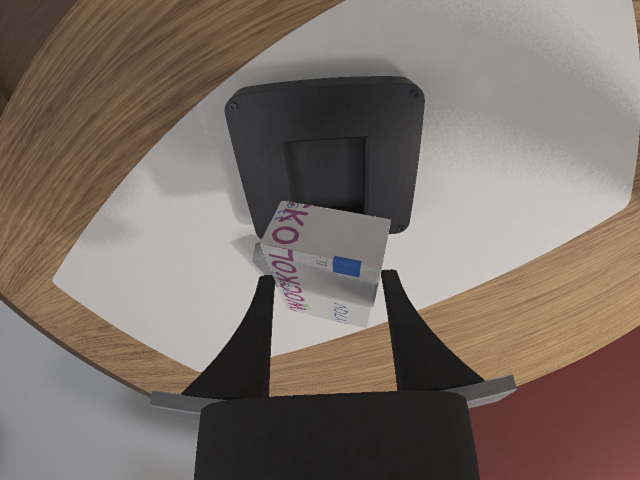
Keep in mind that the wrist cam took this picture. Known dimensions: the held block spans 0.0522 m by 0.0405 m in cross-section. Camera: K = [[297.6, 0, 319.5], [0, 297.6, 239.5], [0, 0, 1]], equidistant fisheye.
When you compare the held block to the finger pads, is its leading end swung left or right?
Right
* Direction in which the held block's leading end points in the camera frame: [0.29, -0.78, 0.56]
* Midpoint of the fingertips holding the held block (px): (328, 275)
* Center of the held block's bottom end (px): (337, 249)

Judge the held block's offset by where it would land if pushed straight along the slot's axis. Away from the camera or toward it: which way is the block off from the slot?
toward

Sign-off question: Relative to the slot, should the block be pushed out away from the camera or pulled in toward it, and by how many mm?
Out away from the camera, 2 mm
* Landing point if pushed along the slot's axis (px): (331, 180)

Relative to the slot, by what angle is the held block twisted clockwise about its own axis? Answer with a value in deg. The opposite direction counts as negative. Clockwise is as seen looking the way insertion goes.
1

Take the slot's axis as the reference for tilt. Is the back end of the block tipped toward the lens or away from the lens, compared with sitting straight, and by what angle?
Away from the lens, 9°

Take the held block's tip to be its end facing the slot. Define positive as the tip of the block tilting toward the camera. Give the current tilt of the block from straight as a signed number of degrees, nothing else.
9

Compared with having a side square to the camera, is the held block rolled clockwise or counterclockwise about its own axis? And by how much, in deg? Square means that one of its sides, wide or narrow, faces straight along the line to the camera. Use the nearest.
Counterclockwise, 11°

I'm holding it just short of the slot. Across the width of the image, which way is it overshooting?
To the right.
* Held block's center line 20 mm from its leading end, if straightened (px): (339, 287)
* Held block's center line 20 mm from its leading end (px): (323, 290)
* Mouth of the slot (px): (329, 184)

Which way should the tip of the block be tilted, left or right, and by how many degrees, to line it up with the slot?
Left, 18 degrees
